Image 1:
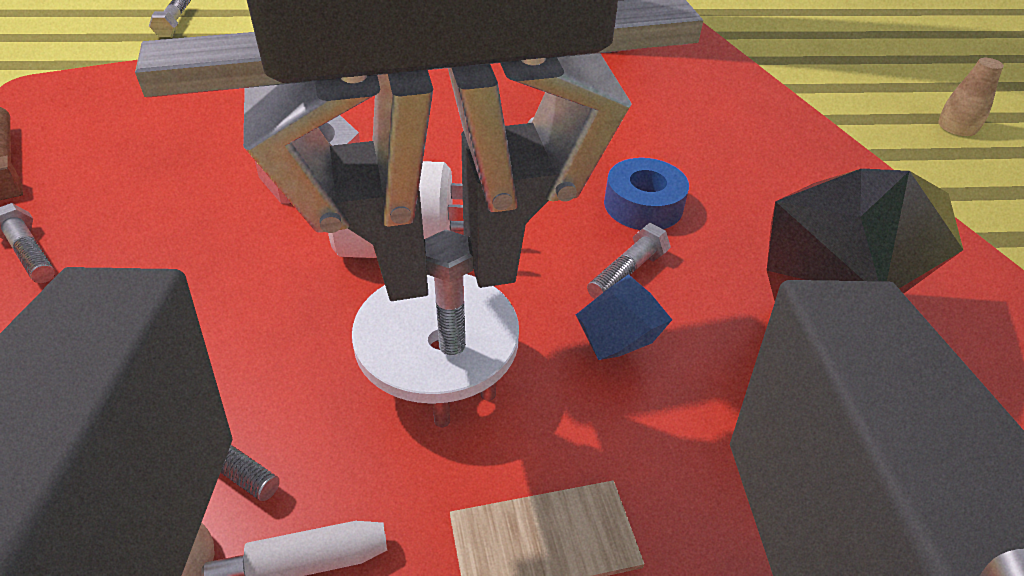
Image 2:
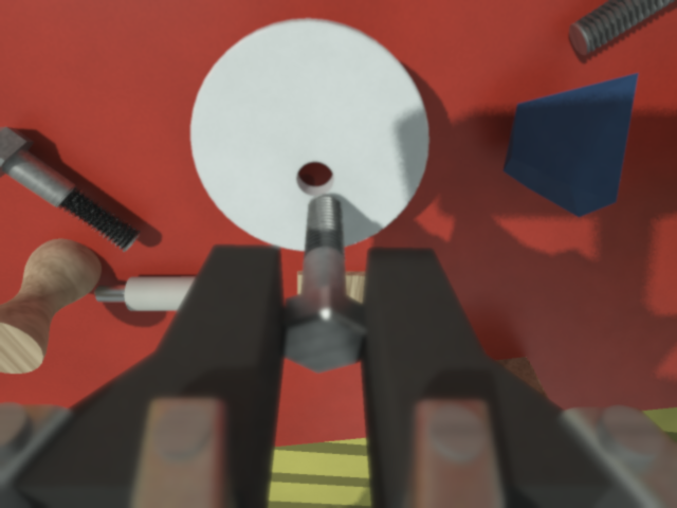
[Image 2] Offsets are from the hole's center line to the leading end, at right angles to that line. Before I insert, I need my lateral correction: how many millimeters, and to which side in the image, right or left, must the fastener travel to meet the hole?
2.2 mm, left
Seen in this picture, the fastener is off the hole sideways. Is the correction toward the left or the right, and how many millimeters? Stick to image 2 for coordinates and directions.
Toward the left, 2.2 mm
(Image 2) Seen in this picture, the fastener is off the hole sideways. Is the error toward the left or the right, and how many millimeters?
Toward the right, 2.2 mm
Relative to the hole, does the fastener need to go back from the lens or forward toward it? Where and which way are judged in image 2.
Forward toward the lens, 5.7 mm.
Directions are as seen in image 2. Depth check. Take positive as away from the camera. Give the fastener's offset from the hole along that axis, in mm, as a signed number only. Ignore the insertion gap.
+5.7
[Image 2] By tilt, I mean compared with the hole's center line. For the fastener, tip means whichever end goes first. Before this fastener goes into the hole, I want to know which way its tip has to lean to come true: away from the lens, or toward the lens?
Away from the lens
